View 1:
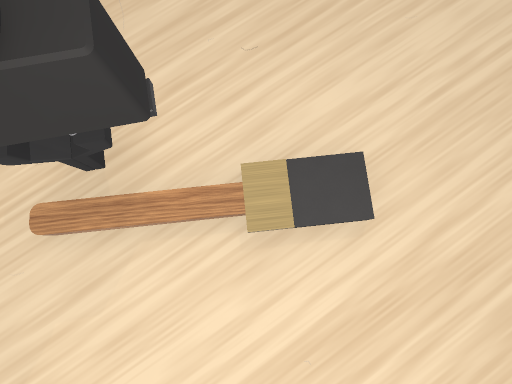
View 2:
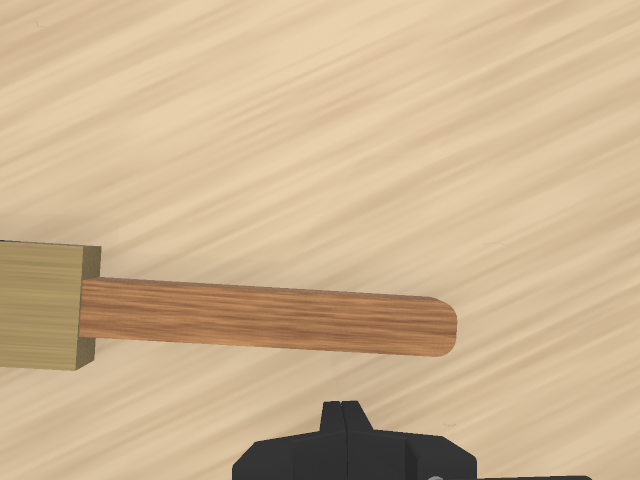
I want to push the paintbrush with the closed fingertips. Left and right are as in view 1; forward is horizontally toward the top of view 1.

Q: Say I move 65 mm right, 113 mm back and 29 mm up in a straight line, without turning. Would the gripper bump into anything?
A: No.
